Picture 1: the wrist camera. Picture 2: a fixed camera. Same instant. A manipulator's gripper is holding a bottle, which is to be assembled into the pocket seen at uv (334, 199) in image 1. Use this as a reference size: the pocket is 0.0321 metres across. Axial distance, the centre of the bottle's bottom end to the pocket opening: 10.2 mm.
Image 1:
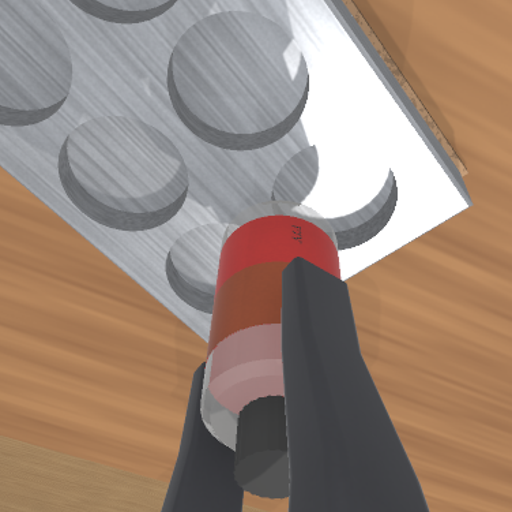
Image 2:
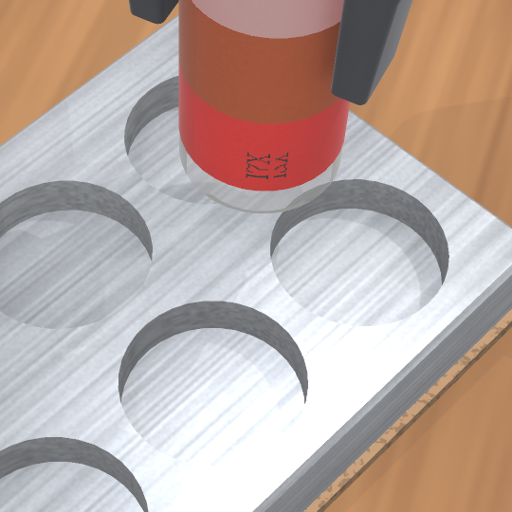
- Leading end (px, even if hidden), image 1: (279, 245)
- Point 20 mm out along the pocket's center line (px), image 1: (339, 244)
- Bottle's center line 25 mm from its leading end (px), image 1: (278, 311)
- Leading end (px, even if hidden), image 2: (259, 154)
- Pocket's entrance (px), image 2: (209, 135)
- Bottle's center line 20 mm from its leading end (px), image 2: (265, 78)
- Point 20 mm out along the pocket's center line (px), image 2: (210, 61)
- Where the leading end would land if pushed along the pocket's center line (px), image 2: (258, 190)
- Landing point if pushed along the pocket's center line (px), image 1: (279, 222)

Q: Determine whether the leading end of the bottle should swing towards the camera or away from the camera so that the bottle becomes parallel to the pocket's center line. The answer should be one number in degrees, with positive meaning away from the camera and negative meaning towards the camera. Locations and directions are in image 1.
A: +1

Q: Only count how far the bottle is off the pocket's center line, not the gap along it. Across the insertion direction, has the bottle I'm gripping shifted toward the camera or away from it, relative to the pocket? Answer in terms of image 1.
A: It has shifted away from the camera.

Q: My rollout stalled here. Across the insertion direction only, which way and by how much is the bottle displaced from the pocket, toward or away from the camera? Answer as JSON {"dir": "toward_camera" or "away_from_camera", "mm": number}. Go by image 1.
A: {"dir": "away_from_camera", "mm": 6}
